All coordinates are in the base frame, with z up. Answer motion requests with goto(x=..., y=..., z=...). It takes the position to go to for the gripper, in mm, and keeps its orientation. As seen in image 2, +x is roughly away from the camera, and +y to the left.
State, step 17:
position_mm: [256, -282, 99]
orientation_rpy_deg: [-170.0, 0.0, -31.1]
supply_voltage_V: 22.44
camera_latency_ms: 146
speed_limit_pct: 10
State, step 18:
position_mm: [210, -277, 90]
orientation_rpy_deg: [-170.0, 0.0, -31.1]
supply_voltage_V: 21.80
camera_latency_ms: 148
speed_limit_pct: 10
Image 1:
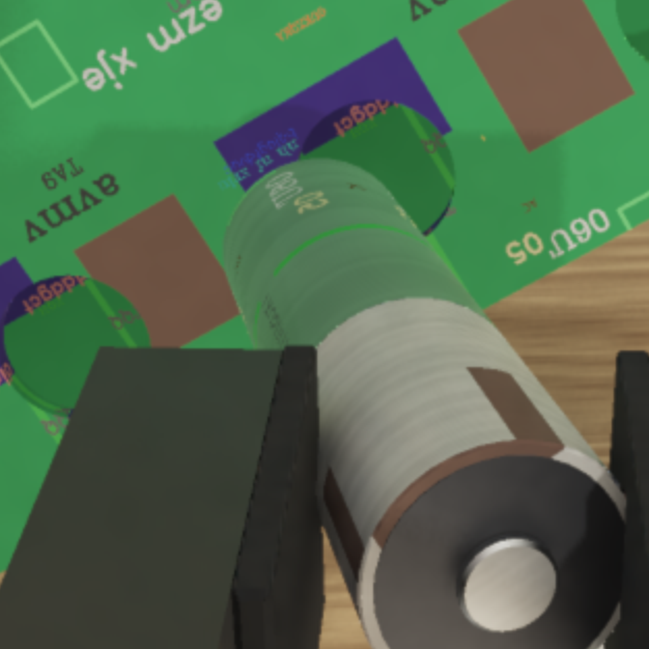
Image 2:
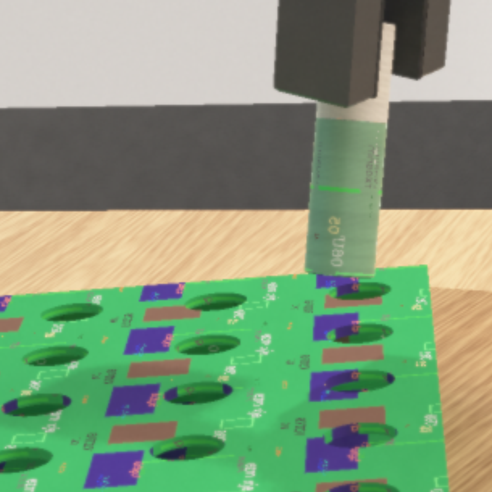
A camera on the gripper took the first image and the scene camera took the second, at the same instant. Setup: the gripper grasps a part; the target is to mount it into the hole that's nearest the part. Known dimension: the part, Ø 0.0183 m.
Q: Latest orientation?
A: [-170.0, 0.0, -31.1]
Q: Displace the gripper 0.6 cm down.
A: goto(x=210, y=-277, z=84)
